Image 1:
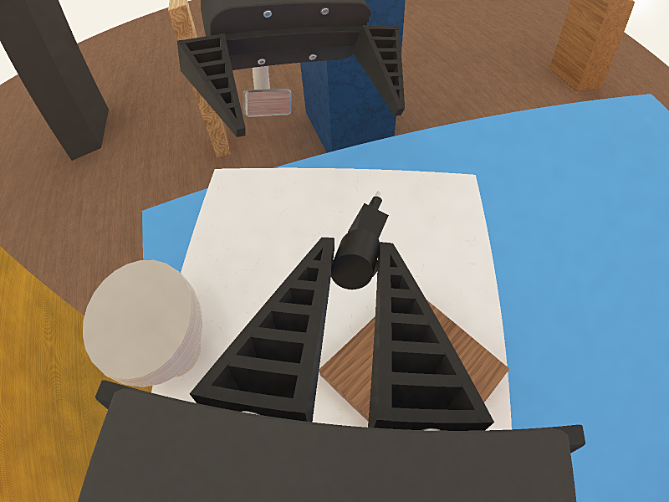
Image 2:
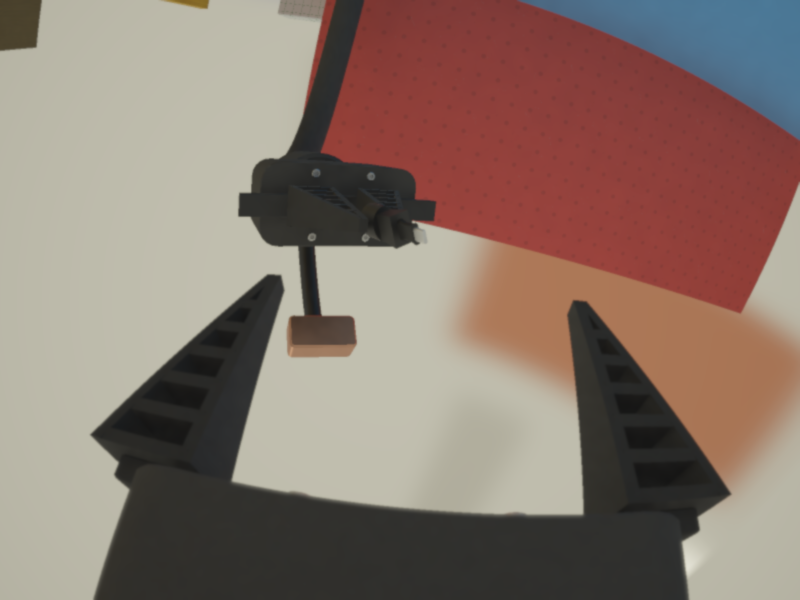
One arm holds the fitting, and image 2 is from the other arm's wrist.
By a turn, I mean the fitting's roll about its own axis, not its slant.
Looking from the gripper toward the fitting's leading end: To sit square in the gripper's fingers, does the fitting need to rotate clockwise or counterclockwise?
Counterclockwise
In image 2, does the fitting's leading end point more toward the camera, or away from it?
Toward
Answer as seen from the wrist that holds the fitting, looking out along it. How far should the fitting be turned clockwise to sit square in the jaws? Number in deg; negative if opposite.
-20
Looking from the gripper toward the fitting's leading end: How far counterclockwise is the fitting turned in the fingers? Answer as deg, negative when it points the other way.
-20
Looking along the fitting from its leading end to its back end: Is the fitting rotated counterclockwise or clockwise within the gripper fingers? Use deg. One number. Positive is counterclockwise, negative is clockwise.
20
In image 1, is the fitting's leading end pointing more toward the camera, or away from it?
Away
